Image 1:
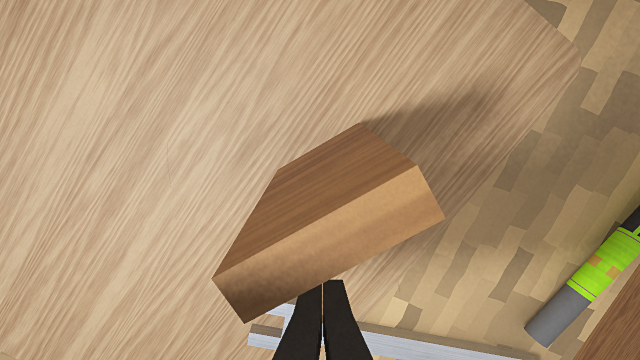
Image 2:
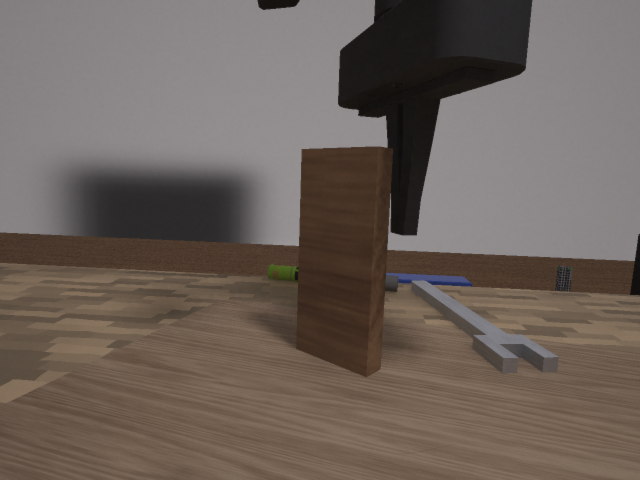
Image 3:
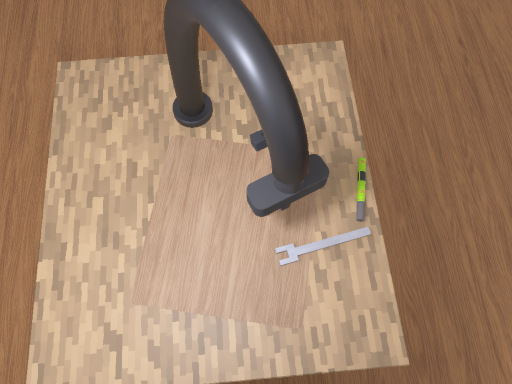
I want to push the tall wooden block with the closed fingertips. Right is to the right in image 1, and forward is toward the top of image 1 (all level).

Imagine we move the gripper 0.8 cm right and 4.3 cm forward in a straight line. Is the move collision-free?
No.
